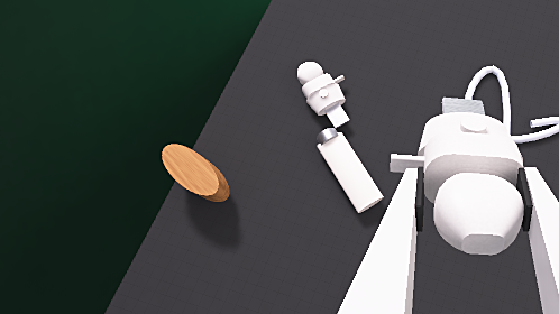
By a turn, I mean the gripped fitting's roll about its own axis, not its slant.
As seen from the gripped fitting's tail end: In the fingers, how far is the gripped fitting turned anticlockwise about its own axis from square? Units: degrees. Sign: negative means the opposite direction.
-7
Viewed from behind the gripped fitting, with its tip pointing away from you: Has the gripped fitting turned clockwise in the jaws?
yes
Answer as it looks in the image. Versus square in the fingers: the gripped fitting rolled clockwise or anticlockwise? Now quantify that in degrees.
clockwise, 7 degrees
